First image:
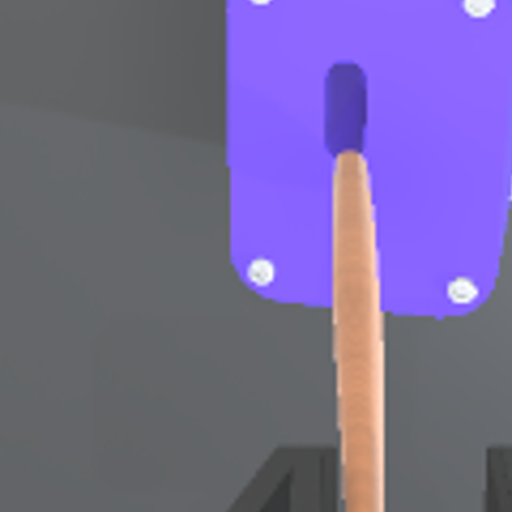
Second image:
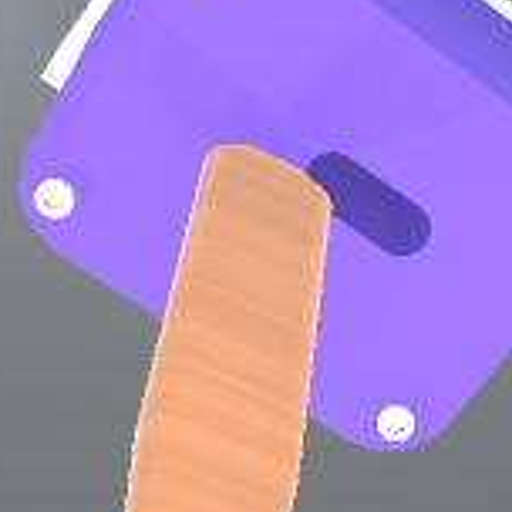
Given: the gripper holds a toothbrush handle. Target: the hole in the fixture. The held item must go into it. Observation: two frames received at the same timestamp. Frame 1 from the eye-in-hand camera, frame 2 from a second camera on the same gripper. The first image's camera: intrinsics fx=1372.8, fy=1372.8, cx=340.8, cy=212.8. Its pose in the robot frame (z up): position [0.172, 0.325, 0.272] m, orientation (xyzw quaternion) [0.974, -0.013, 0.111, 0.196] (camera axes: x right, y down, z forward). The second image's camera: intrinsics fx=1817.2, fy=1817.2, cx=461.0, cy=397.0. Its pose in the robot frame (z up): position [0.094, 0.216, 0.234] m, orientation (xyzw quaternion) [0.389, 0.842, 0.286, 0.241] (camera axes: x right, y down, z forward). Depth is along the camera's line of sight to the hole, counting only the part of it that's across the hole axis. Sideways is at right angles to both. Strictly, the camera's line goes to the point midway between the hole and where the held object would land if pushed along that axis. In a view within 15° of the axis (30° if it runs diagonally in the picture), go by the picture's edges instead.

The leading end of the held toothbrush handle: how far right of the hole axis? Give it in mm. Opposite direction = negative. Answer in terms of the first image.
6.9
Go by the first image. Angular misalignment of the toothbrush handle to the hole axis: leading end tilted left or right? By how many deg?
8° left
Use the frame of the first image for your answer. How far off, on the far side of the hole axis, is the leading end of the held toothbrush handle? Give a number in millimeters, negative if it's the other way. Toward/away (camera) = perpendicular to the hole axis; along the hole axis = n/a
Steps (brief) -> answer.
The first image: leading end at (354, 188), hole at (345, 111)
The second image: leading end at (270, 169), hole at (367, 204)
Let g be the gap along the axis, d the offset away from the first image's camera, and s the offset to the right in the first image
s ≈ 6.9 mm
In the first image it looks 9.9 mm out along the axis: 0.35 g + 0.93 d - 0.04 s = 9.9
In the second image it looks -4.4 mm out along the axis: 0.31 g - 0.85 d + 0.43 s = -4.4
Solving: g = 3.1 mm, d = 9.8 mm
Answer: 9.8
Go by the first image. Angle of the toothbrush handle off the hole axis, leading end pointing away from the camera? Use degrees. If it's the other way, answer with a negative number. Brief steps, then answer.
Leading end at (354, 188)
50 mm back along its center line: (357, 313)
If it were straight, that would be at (286, 331)
The difference has a component of 45.2 px closer to the camera
At about 7.02 px/mm, that's 45.2 / 7.02 = 6.4 mm
Its tail end leans asin(6.4 / 50) = 7° that way, so its leading end points farther from the camera
Answer: 7
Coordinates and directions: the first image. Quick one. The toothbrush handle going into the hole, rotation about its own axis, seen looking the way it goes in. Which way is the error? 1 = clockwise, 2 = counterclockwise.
2
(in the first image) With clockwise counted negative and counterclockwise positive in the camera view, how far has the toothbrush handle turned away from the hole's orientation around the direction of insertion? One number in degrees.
+9°
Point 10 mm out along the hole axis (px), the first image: (333, 131)
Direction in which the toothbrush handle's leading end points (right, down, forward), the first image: [0.00, -0.33, 0.94]
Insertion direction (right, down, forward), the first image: [0.18, -0.37, 0.91]
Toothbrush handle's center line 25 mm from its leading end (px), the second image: (249, 285)
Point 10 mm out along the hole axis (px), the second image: (369, 233)
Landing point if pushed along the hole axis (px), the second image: (271, 161)
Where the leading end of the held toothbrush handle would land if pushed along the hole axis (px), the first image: (357, 182)
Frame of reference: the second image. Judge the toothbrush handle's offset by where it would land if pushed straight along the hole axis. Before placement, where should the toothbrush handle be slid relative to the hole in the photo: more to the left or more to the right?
It should be slid more to the right.
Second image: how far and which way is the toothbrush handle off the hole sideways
11.0 mm left
